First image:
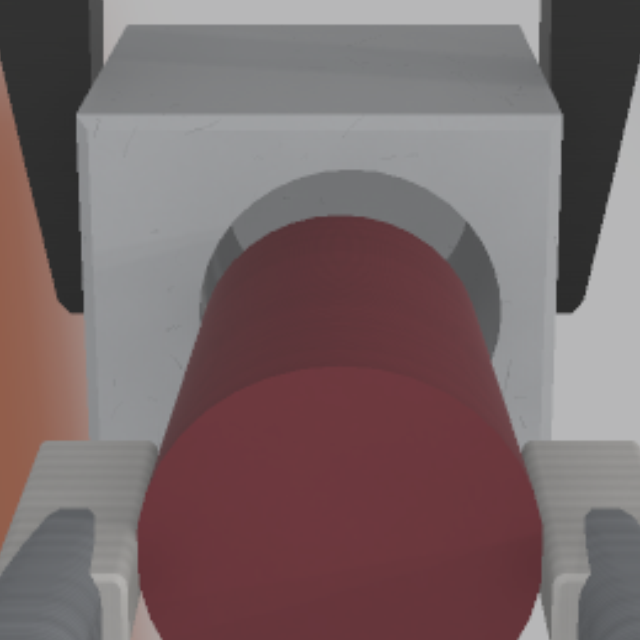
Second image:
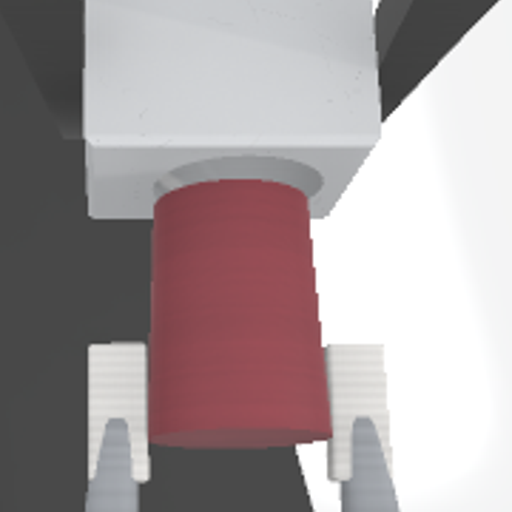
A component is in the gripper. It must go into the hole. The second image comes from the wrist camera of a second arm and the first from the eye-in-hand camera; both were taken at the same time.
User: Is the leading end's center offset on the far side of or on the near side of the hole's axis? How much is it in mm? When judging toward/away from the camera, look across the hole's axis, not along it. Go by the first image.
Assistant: 3 mm to the far side
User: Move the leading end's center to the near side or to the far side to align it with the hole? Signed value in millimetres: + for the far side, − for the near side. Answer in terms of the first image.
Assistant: -3
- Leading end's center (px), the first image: (340, 348)
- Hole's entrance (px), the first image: (350, 314)
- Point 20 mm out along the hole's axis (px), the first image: (351, 388)
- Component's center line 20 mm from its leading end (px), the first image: (340, 427)
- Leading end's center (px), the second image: (230, 206)
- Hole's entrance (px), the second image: (237, 187)
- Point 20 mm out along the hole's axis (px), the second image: (241, 288)
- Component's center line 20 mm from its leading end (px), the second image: (234, 306)
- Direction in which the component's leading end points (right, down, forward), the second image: [-0.01, -0.97, 0.26]
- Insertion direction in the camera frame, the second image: [-0.01, -0.97, 0.26]
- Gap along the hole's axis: 3 mm
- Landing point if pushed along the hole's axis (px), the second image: (229, 192)
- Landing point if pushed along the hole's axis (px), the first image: (340, 338)
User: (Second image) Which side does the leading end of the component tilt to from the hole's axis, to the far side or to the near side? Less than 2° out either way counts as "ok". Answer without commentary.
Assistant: ok
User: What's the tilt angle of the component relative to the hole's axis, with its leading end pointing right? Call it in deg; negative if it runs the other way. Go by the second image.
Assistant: 0
